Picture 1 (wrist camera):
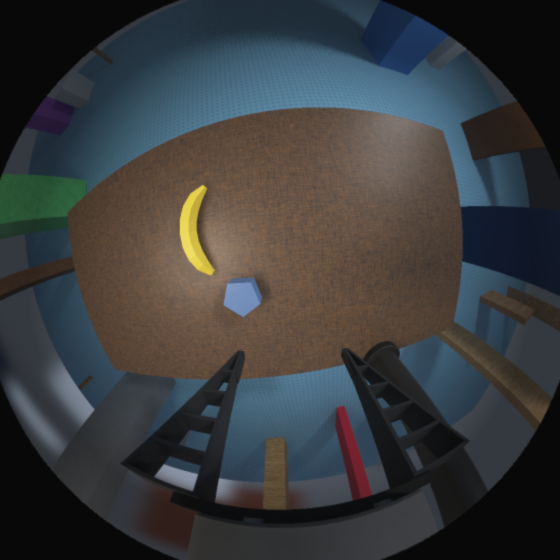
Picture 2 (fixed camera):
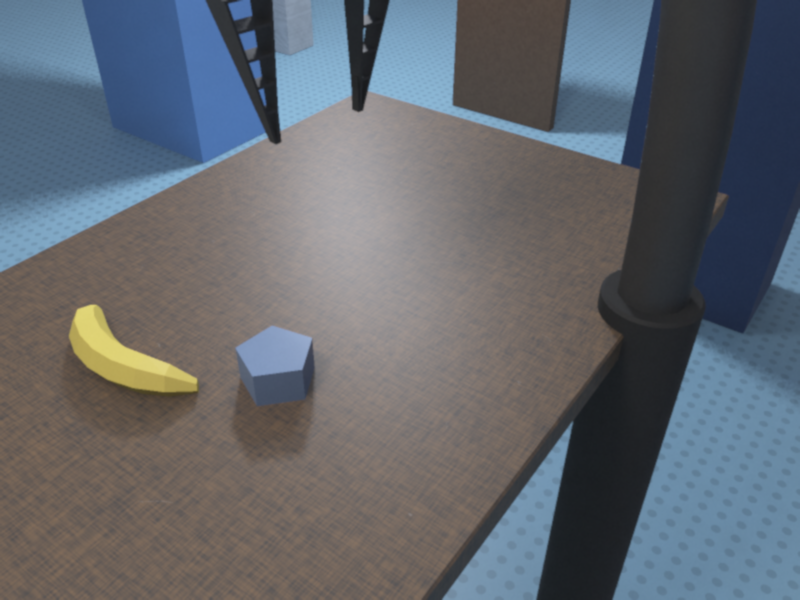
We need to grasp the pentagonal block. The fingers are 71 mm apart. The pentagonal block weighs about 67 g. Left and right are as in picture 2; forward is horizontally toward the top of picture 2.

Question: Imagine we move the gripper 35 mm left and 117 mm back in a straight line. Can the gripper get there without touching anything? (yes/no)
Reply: yes
